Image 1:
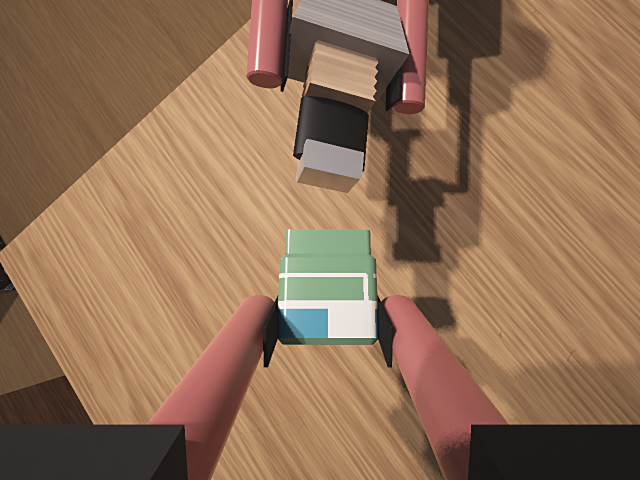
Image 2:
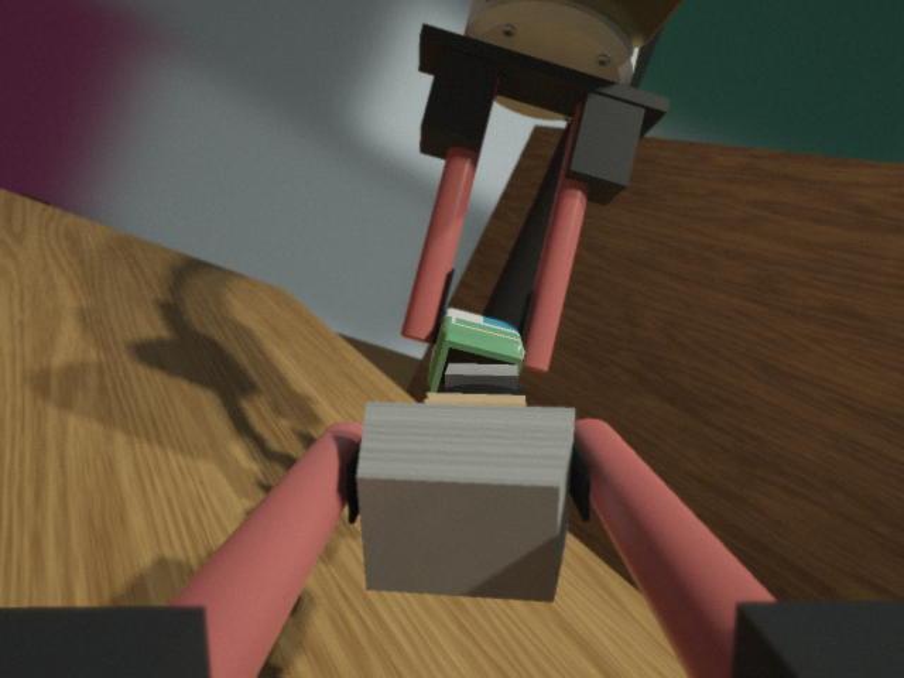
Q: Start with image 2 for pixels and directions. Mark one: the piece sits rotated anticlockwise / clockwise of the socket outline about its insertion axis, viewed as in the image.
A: anticlockwise
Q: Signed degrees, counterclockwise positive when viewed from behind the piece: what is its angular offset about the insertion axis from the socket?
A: +16
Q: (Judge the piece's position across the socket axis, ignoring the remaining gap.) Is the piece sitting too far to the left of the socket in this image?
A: No
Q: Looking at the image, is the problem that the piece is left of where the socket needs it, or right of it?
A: It's right of it.
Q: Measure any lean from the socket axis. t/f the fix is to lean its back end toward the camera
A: false
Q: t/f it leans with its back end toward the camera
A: true
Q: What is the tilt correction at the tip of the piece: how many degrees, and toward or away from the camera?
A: 2° toward the camera
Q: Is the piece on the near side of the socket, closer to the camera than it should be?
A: Yes
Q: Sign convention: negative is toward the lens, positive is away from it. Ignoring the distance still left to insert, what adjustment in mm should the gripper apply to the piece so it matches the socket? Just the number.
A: 5.4
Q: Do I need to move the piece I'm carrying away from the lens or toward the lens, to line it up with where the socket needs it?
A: I need to move it away from the lens.
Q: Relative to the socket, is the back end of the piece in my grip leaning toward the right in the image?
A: No
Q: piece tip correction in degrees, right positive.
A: -5
